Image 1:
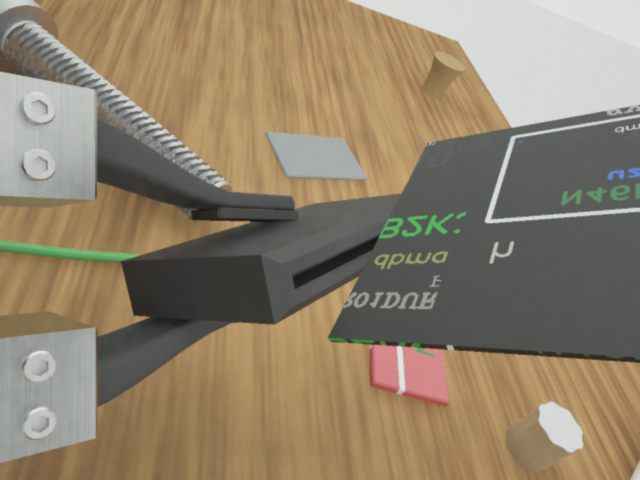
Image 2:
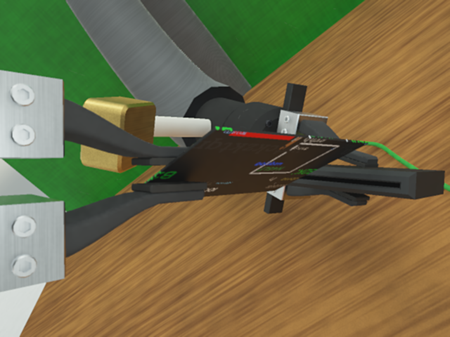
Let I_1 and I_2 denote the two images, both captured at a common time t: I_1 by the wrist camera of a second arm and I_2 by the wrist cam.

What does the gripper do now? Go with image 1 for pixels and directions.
Twist the grasped card 27.3 deg clockwise, as seen from its tail end. Move the grasped card 3.5 mm toward the bottom of the picture and 8.1 mm to the far side. Then push it straight in.

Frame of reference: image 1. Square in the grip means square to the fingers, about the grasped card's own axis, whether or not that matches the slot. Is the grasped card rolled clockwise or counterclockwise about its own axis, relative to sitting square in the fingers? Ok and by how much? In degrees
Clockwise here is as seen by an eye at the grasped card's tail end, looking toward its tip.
24.6 deg counterclockwise
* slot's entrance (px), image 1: (378, 242)
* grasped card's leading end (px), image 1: (387, 223)
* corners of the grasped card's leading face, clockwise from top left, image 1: (425, 146), (426, 149), (332, 334), (330, 330)
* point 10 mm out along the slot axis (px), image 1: (424, 240)
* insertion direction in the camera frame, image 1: [-0.81, 0.05, 0.59]
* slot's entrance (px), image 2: (337, 180)
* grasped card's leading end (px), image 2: (316, 168)
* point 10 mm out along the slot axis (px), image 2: (325, 181)
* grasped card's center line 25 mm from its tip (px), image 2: (283, 169)
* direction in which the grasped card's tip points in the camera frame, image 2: [0.72, -0.01, 0.69]
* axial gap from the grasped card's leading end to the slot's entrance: 6.5 mm
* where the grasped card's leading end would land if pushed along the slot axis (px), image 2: (324, 168)
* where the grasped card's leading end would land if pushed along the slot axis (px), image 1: (356, 225)

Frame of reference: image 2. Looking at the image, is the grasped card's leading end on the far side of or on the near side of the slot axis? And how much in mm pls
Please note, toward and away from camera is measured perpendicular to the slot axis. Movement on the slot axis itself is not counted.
6.7 mm to the far side

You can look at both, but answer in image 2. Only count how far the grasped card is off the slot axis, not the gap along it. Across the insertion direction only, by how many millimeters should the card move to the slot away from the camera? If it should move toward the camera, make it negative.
-6.7 mm
